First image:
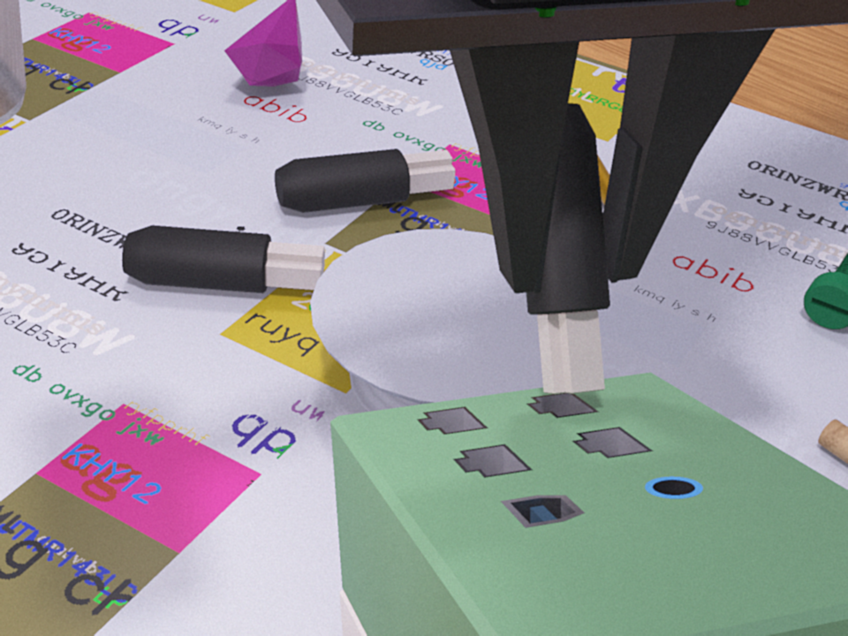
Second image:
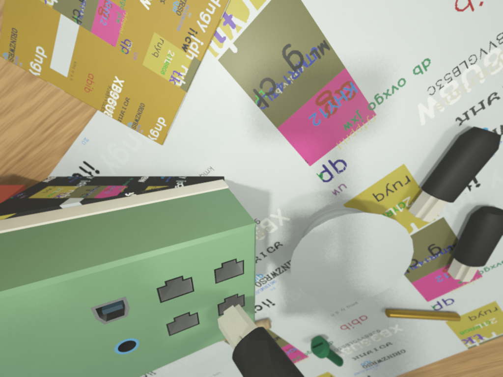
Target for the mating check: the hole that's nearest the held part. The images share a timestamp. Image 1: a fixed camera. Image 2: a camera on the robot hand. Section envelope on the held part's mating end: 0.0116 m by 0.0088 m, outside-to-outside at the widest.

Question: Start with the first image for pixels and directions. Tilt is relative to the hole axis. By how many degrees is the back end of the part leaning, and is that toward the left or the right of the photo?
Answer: 4°, toward the left.

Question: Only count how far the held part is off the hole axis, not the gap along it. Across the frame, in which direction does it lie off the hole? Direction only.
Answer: right

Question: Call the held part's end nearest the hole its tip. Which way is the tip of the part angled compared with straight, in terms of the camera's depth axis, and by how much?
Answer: Toward the camera, 13°

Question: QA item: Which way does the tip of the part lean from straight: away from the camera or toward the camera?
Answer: The tip leans 13° toward the camera.

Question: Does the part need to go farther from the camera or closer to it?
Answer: Farther from the camera, by 2 mm.

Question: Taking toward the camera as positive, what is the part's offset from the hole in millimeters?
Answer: 2 mm

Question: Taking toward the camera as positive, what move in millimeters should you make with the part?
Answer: -2 mm
